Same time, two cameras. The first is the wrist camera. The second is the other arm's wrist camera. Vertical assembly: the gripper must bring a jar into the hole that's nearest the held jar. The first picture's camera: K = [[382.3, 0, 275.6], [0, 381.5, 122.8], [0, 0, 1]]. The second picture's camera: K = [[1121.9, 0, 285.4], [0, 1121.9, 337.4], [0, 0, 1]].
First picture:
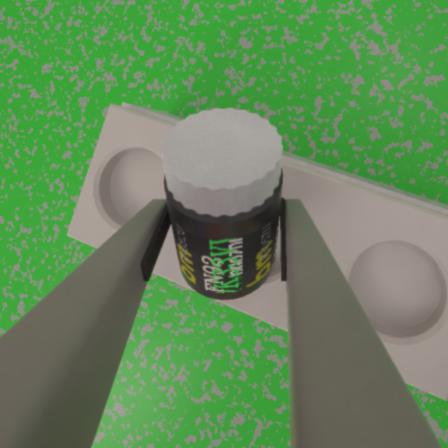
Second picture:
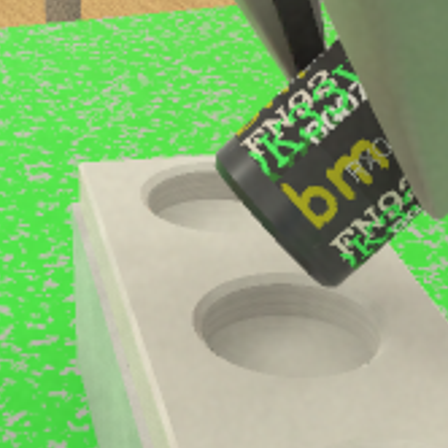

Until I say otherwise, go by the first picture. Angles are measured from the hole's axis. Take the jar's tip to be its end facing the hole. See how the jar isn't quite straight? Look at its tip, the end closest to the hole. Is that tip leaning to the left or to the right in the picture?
Left
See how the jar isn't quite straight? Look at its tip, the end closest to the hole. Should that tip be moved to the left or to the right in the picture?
Right
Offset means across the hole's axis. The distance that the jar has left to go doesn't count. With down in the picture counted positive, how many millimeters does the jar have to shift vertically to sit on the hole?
-4.2 mm
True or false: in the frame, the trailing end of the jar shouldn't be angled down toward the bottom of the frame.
False
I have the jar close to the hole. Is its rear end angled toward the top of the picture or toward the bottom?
Top
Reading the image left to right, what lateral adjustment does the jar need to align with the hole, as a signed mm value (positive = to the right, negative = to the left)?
+5.2 mm
